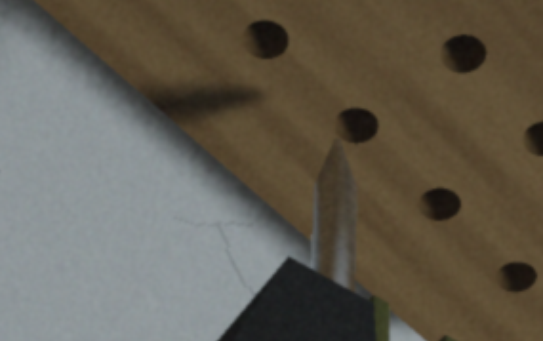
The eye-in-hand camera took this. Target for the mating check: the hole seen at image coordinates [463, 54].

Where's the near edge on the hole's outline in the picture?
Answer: [463, 34]
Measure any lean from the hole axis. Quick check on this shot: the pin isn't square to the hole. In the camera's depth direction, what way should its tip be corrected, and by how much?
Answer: Away from the camera, 7.5°
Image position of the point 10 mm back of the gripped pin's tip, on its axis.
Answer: [334, 232]
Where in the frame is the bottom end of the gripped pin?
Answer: [336, 140]
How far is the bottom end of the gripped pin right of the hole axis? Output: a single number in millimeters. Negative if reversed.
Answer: -10.7
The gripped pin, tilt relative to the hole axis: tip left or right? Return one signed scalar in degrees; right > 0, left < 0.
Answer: 0.8
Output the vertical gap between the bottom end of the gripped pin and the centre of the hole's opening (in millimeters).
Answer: 6.5
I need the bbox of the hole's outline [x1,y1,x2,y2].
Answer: [439, 34, 486, 73]
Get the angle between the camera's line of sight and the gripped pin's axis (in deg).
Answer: 46.3
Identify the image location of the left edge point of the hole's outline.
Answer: [439, 54]
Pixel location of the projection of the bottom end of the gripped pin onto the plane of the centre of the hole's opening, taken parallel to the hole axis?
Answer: [337, 92]
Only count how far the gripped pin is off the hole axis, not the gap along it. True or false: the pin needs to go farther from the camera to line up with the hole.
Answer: False
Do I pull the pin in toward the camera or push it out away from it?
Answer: Pull it in toward the camera, 3.6 mm.
